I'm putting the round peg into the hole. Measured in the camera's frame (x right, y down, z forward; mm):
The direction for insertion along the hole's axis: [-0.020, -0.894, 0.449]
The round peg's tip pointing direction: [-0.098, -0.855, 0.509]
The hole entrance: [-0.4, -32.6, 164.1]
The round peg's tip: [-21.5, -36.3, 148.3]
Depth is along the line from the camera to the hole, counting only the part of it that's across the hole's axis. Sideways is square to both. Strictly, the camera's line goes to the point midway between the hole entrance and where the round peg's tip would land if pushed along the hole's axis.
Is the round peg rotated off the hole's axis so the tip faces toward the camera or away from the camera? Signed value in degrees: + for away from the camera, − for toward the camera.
4.4
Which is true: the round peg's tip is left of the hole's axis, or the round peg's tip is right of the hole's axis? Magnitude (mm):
Left, 22 mm
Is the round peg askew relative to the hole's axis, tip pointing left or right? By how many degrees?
Left, 4.2 deg
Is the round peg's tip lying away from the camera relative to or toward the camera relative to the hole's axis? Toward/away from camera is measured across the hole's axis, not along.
Toward
